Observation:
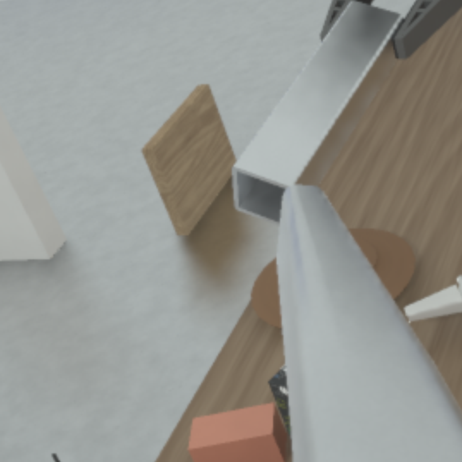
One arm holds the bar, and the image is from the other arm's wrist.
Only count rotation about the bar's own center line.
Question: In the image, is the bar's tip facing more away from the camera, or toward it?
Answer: Toward
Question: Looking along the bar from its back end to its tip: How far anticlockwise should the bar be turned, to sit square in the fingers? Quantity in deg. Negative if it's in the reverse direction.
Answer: -17
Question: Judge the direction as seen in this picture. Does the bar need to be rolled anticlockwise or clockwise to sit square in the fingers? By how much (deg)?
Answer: 17° anticlockwise
